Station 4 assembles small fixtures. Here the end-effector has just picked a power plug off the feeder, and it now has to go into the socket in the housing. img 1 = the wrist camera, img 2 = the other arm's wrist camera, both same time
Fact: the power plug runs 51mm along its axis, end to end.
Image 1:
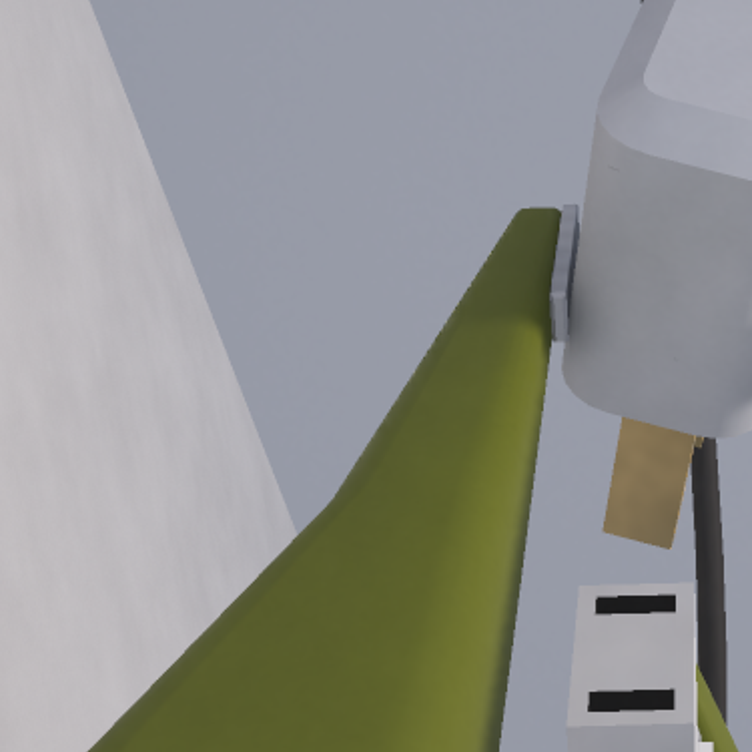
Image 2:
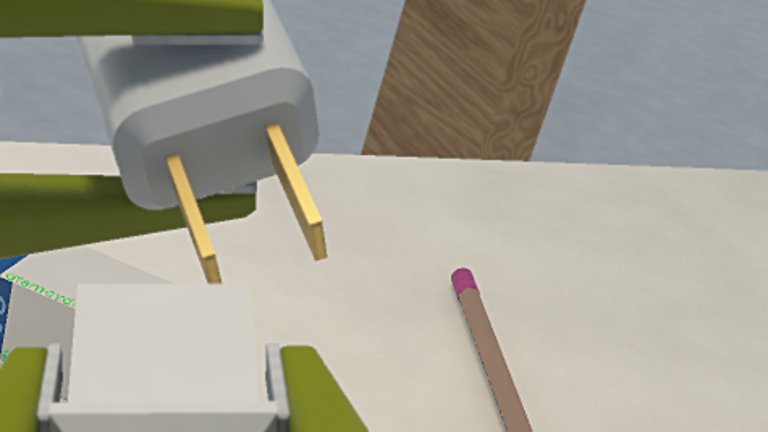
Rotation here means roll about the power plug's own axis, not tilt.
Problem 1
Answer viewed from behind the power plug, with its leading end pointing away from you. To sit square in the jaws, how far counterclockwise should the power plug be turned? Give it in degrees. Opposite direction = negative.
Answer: 13
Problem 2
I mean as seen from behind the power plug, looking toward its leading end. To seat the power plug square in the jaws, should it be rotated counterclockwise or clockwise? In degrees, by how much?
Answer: counterclockwise, 13°
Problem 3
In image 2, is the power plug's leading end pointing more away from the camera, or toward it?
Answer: toward
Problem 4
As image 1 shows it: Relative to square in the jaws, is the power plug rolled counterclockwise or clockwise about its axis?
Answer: clockwise
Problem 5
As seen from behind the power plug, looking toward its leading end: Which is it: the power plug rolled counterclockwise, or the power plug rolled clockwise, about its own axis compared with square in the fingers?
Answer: clockwise
